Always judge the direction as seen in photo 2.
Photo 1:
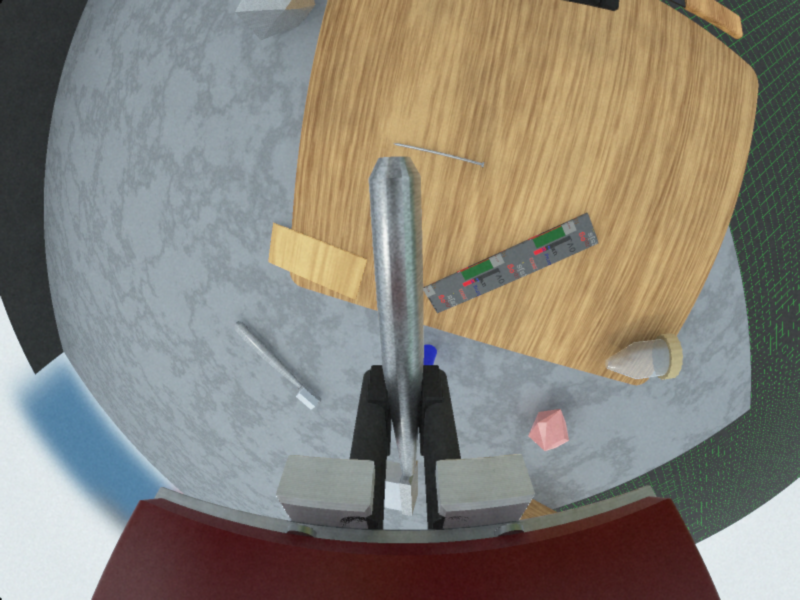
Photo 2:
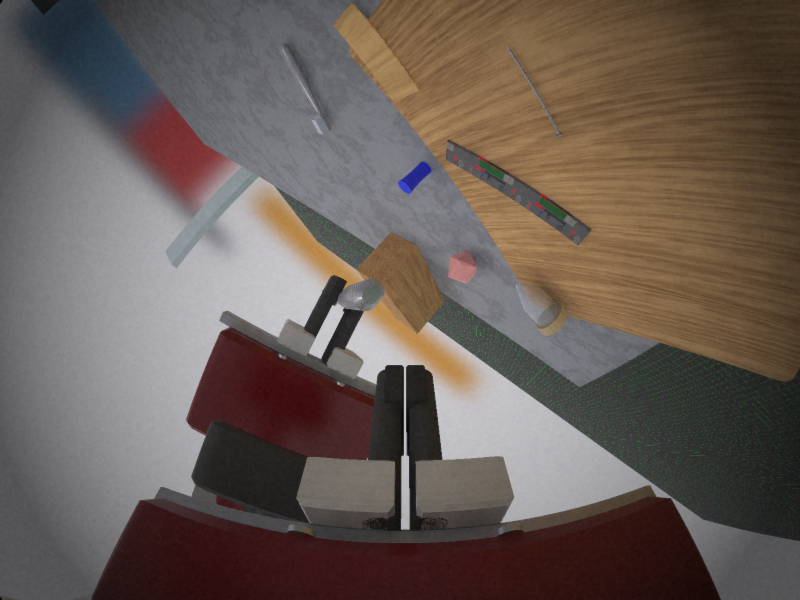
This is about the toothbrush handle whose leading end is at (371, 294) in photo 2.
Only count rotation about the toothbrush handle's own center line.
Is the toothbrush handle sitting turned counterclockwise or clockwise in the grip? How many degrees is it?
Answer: 14° clockwise
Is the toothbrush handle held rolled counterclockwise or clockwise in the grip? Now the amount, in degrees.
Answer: 14° clockwise
